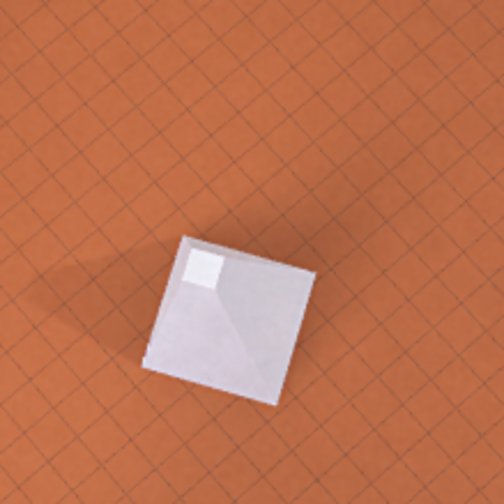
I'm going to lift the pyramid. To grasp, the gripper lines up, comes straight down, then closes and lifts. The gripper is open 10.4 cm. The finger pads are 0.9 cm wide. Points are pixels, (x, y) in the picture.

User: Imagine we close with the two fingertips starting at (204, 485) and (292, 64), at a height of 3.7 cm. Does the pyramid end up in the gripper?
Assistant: Yes
